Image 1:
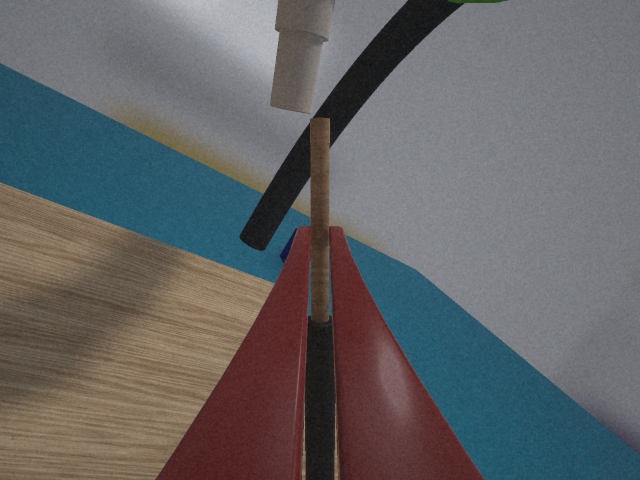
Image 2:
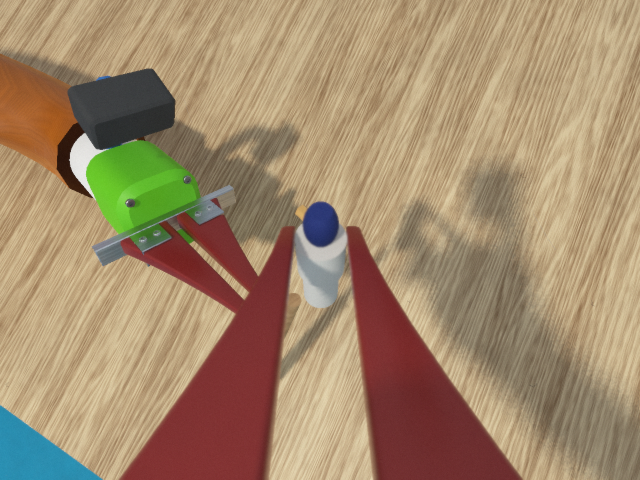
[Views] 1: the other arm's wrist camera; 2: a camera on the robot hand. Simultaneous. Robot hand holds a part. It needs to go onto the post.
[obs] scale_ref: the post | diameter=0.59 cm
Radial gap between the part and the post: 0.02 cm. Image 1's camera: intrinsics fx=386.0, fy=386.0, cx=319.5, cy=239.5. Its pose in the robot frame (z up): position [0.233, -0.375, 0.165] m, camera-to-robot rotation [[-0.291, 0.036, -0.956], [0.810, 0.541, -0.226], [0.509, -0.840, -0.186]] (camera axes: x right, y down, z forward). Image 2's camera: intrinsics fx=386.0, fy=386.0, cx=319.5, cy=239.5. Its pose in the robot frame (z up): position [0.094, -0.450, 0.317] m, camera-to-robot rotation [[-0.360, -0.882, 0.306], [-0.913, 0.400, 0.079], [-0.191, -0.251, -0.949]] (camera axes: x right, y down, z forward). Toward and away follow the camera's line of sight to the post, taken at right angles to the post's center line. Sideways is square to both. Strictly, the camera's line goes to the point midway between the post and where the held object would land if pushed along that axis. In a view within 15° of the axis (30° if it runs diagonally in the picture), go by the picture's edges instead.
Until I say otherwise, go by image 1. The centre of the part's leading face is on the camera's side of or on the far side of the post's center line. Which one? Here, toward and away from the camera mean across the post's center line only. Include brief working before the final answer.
Image 1: leading end at (290, 110), post at (320, 118)
Image 2: leading end at (320, 292), post at (293, 299)
Let g be the gap along the axis, d the offset away from image 1's camera, and s the offset to the right in image 1
s ≈ -8.9 mm
In image 1 it looks 2.6 mm out along the axis: 0.99 g - 0.11 d = 2.6
In image 2 it looks 8.5 mm across the axis (right is positive): 0.88 d - 0.47 s = 8.5
Solving: g = 3.2 mm, d = 4.9 mm
So: Far side

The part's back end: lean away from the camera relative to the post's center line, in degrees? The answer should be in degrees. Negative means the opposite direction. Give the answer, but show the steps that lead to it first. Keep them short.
Leading end at (290, 110)
20 mm back along its center line: (301, 38)
If it were straight, that would be at (289, 39)
The difference has a component of 3.2 px towards the camera
At about 1.08 px/mm, that's 3.2 / 1.08 = 3.0 mm
Its back end leans asin(3.0 / 20) = 9° that way, so its leading end points away from the camera
So: -9

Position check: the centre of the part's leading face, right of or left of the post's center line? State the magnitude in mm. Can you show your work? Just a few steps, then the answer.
Leading end at (290, 110), post at (320, 118)
Gap along the axis ≈ 3.1 mm
Pushed straight on, it lands at (290, 120)
Its miss has a component of 29.3 px left
Scale that way ≈ 3.3 px/mm
Offset = 29.3 / 3.3 = 8.9 mm
So: 8.9 mm left

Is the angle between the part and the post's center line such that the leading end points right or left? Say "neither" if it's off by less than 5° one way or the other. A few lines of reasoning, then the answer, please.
Leading end at (290, 110)
20 mm back along its center line: (301, 38)
If it were straight, that would be at (289, 39)
The difference has a component of 11.9 px right
At about 3.41 px/mm, that's 11.9 / 3.41 = 3.5 mm
Its back end leans asin(3.5 / 20) = 10° that way, so its leading end points left
So: Left
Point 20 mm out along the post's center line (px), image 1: (320, 46)
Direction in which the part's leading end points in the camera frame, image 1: [-0.18, 0.93, 0.33]
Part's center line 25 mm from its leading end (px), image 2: (320, 259)
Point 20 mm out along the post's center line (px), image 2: (304, 275)
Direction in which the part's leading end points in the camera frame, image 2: [0.00, 0.55, 0.84]
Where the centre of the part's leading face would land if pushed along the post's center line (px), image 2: (319, 296)
